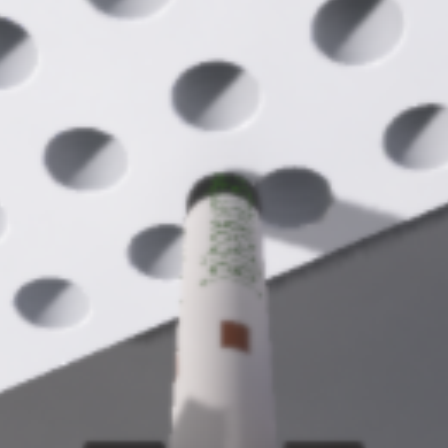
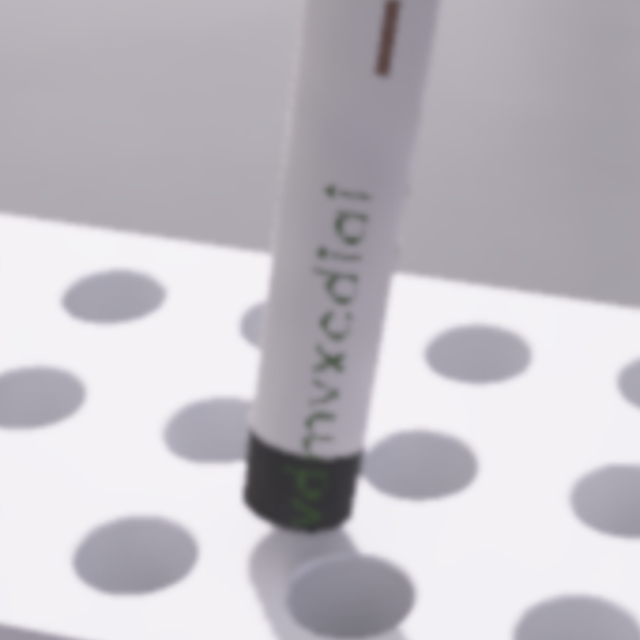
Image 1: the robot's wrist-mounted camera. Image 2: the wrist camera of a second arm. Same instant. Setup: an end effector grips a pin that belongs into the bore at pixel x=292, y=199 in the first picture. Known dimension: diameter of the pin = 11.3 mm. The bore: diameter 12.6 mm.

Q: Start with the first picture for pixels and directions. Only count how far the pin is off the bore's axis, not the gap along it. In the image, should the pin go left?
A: No
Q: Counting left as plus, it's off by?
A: 10 mm
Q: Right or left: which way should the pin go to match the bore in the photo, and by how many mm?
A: Right, 10 mm
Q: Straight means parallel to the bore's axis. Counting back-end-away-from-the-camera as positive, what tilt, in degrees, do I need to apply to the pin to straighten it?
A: 15.7 degrees
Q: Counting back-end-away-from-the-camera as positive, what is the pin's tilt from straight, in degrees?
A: -15.7 degrees
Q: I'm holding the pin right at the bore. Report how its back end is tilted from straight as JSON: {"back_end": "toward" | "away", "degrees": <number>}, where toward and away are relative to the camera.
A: {"back_end": "toward", "degrees": 15.7}
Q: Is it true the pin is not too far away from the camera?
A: Yes
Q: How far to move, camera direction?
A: 3 mm away from the camera.
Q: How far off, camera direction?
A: 3 mm too close to the camera.
